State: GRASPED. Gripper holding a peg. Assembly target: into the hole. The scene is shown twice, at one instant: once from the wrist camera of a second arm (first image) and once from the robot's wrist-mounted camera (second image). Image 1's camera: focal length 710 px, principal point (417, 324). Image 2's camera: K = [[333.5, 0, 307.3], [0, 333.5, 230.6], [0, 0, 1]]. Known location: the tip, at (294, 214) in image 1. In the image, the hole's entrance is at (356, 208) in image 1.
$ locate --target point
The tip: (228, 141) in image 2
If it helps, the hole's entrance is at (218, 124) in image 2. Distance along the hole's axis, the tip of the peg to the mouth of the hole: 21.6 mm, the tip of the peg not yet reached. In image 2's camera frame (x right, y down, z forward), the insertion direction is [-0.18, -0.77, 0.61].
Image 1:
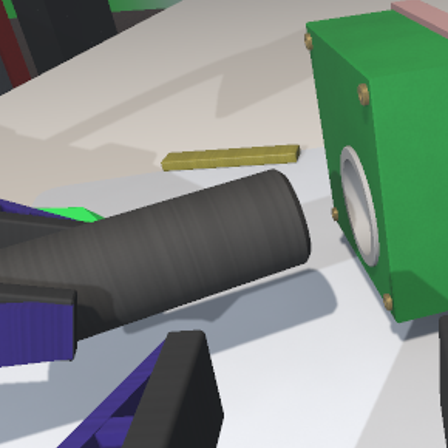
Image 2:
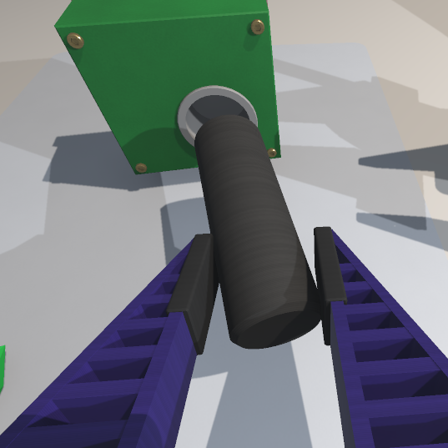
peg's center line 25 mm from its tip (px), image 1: (219, 238)
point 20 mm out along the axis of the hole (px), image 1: (298, 220)
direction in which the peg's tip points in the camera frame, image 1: [0.89, -0.35, 0.30]
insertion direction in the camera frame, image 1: [0.94, -0.24, 0.23]
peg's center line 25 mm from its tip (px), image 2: (238, 177)
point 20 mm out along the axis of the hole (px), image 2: (219, 148)
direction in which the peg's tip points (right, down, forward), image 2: [-0.30, -0.78, 0.55]
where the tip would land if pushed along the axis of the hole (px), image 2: (227, 115)
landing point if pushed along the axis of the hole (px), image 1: (359, 201)
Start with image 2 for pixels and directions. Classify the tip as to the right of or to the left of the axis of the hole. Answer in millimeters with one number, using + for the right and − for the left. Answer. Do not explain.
4.4
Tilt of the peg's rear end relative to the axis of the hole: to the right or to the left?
right
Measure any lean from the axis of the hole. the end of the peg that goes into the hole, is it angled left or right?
left
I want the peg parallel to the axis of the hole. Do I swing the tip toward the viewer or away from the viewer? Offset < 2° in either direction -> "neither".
neither
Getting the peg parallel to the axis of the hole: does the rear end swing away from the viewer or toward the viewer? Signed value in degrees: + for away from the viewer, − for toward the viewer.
-1
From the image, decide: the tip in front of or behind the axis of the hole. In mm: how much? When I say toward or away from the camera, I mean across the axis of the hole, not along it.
5.4 mm in front
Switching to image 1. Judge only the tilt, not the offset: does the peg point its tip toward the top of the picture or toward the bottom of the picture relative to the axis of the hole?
up
